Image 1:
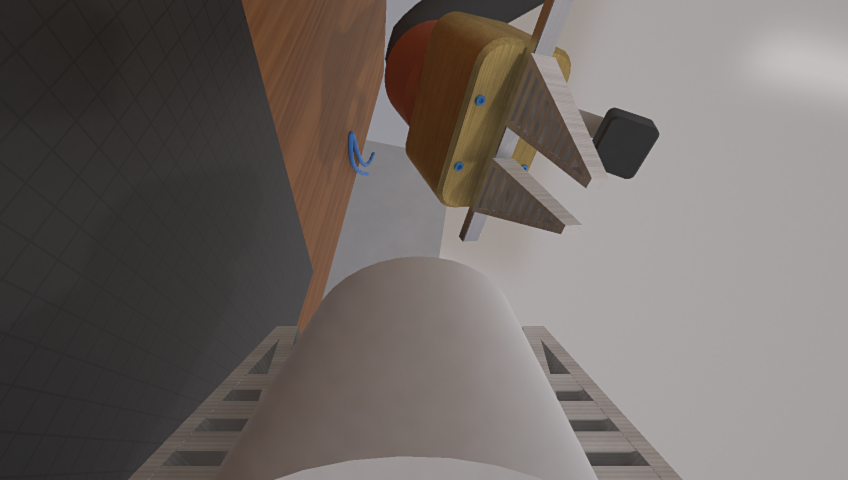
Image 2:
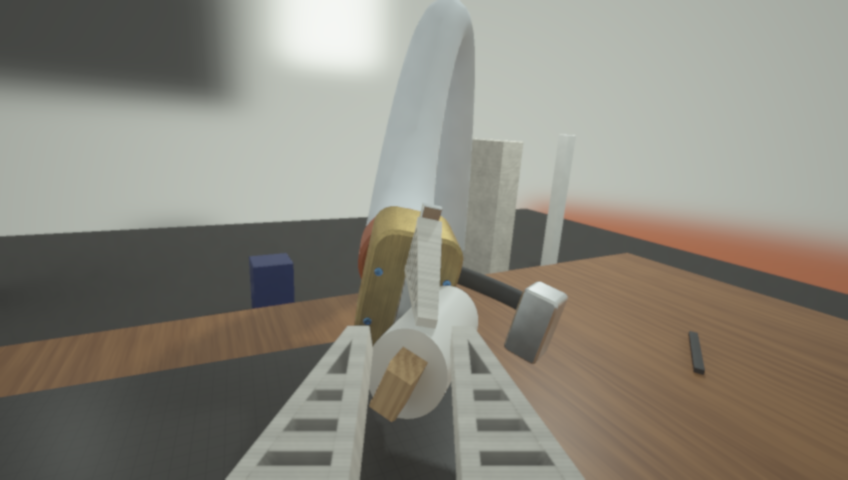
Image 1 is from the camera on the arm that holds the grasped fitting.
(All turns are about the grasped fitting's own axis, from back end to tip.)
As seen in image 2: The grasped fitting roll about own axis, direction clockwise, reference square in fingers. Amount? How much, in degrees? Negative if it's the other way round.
10

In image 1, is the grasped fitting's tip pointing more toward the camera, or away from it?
away
